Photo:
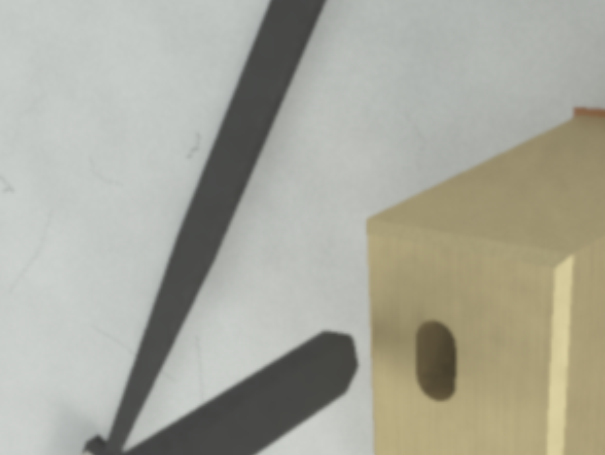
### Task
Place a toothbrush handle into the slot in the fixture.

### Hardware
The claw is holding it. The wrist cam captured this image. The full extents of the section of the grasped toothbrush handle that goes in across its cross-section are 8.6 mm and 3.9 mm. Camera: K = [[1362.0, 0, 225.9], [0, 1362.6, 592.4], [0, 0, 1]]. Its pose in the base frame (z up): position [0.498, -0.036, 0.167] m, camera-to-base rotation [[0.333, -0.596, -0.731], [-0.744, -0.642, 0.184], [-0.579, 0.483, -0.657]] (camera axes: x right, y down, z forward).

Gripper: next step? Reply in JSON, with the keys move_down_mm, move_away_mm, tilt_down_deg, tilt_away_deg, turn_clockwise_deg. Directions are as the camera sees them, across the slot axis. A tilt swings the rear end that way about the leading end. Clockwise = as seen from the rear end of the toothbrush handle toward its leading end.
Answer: {"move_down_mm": 6.4, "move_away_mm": -8.5, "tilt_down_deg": -2, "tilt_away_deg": 7, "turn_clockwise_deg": 10}
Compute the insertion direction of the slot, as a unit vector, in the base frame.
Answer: [0.05, -0.09, -0.99]
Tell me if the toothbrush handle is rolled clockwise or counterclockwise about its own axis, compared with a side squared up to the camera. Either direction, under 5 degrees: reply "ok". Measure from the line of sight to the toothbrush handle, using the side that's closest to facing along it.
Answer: Clockwise
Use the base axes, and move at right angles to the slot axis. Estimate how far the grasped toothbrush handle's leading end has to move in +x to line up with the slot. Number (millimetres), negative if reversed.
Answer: 5.2
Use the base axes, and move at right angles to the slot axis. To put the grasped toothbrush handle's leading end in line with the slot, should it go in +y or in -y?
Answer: -y
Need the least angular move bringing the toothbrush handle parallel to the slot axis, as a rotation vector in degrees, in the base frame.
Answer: [-4, -5, 0]
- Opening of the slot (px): [435, 361]
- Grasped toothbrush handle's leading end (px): [348, 353]
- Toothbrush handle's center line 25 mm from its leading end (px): [236, 426]
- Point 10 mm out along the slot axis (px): [387, 391]
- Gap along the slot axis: 3.5 mm
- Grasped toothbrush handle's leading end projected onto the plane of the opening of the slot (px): [365, 343]
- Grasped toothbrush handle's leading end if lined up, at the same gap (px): [419, 371]
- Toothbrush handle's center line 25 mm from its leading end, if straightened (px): [216, 429]
